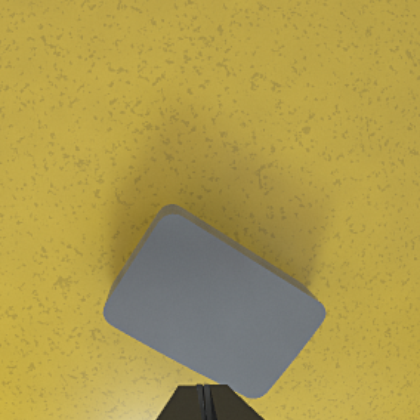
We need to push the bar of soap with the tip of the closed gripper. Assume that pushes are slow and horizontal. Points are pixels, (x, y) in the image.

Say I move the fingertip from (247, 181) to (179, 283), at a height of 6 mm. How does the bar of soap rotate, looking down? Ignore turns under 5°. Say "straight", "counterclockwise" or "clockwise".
counterclockwise
